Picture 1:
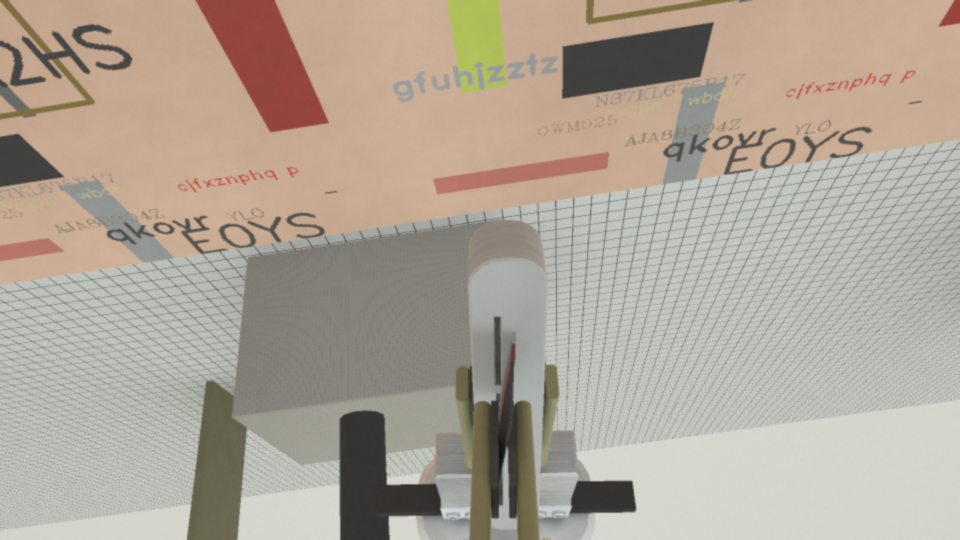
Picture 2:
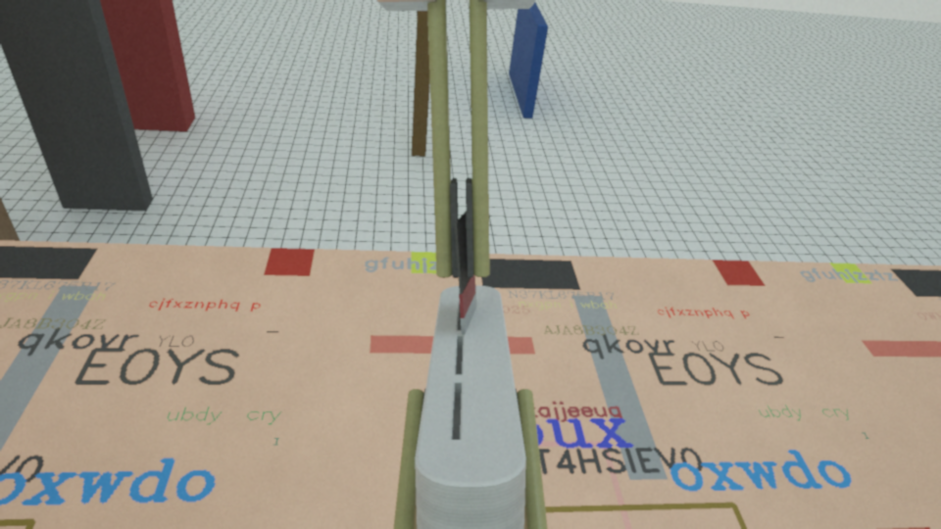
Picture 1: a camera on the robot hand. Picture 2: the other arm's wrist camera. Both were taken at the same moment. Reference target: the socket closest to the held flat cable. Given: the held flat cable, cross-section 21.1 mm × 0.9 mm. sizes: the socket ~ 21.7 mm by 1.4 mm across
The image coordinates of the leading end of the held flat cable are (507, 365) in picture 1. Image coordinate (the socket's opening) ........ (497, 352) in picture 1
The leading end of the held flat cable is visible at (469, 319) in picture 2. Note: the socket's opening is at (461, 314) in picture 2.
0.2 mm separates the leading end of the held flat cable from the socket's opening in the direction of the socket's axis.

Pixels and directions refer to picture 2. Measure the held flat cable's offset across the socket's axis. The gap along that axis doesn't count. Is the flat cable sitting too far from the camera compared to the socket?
No

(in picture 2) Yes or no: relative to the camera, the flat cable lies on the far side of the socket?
No
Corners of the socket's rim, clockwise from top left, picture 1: (494, 317), (500, 317), (501, 385), (495, 385)

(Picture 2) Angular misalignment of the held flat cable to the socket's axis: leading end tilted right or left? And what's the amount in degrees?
Right, 4 deg

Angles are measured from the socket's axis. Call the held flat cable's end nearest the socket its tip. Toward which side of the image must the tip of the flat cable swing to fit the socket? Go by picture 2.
Left
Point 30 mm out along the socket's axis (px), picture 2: (460, 201)

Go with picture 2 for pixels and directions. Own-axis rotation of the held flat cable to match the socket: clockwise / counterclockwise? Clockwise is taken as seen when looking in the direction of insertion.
Counterclockwise

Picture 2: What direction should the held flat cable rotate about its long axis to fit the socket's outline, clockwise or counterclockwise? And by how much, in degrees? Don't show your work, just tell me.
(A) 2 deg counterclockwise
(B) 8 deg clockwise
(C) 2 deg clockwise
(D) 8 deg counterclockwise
D
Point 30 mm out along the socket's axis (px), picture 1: (501, 456)
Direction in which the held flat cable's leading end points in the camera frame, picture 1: [0.07, -0.57, 0.82]

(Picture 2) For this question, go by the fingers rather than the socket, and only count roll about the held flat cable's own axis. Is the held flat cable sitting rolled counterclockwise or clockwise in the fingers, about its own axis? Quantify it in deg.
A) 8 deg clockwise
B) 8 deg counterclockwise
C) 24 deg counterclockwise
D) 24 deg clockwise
A
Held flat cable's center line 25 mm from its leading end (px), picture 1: (504, 448)
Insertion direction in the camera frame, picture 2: [0.00, 0.97, 0.26]
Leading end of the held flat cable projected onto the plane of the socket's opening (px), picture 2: (469, 320)
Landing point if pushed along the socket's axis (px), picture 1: (507, 364)
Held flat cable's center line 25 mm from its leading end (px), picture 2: (463, 223)
